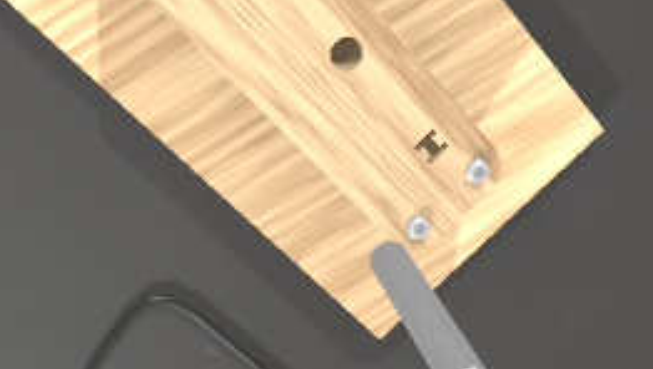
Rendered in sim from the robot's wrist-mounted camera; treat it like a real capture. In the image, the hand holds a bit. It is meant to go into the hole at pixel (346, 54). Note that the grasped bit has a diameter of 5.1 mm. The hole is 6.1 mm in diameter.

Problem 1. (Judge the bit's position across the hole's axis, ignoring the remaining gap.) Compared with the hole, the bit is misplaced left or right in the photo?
Left
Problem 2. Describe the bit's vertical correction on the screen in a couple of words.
Move it up
